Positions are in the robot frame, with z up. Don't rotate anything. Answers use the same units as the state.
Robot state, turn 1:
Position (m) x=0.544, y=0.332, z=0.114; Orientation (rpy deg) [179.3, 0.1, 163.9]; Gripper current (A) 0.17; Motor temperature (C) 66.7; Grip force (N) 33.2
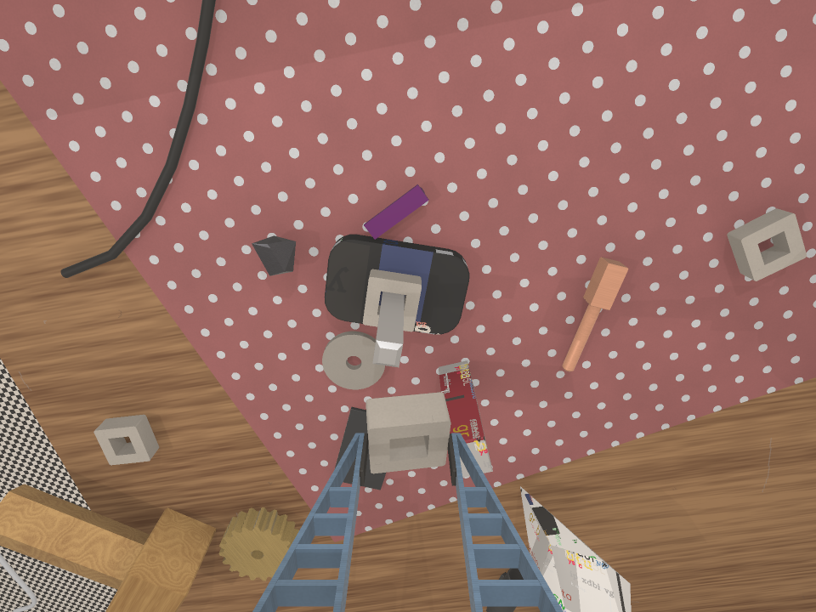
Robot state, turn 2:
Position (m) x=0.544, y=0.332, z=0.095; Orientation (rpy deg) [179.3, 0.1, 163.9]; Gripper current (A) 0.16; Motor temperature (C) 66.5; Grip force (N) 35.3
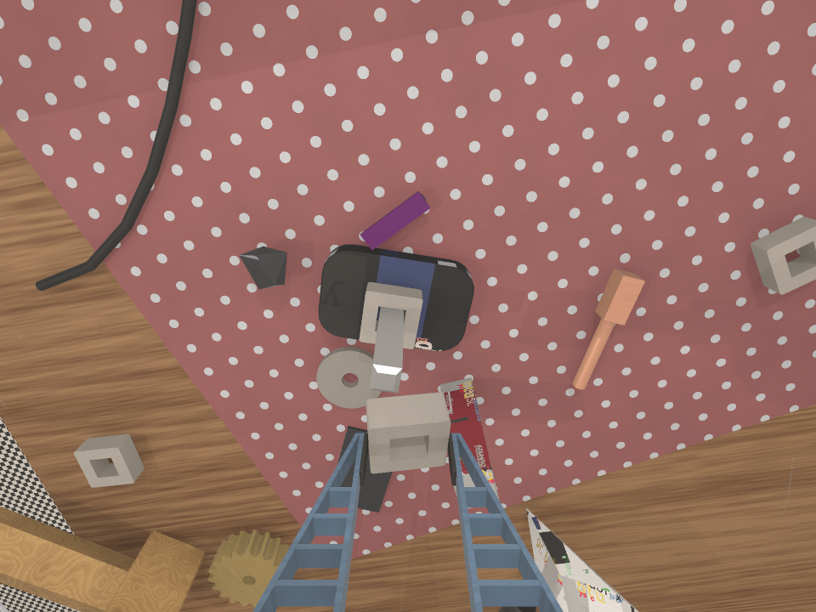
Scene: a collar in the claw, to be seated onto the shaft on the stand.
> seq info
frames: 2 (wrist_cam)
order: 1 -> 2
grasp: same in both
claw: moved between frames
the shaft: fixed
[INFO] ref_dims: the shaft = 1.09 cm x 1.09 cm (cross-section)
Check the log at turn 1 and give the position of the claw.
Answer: x=0.544, y=0.332, z=0.114
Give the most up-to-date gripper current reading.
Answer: 0.16 A
